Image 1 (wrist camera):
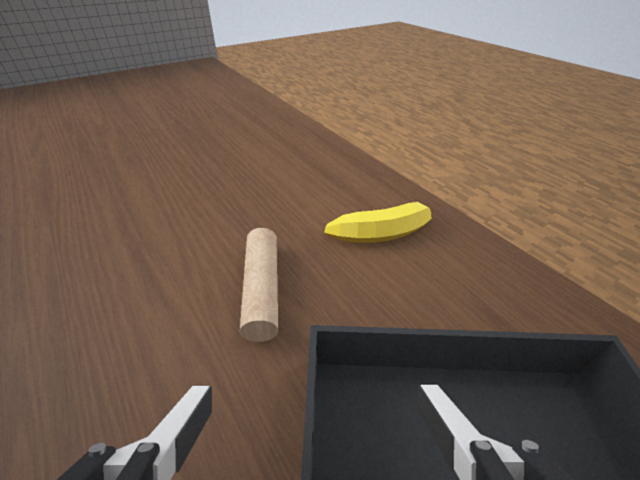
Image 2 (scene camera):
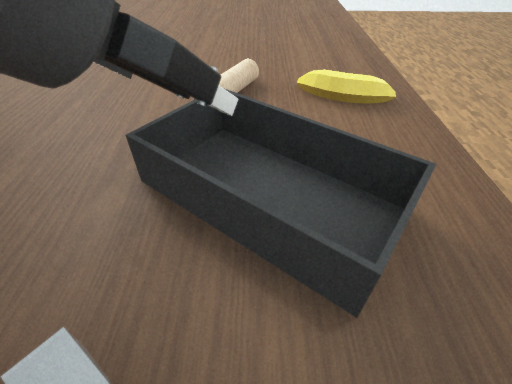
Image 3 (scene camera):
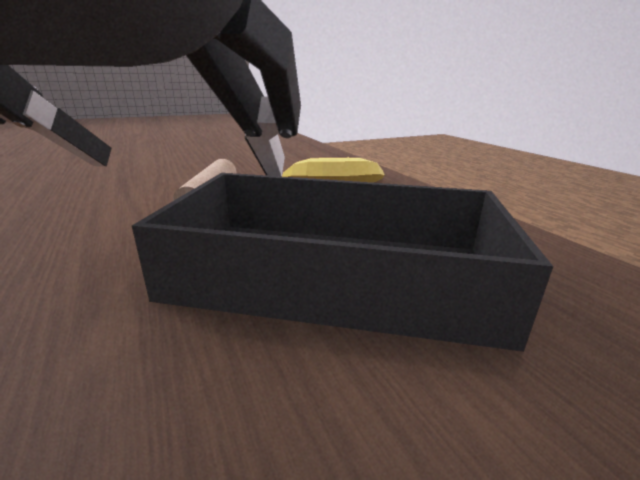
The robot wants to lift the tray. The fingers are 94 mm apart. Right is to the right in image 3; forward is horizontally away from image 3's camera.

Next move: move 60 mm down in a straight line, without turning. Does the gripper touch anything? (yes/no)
yes
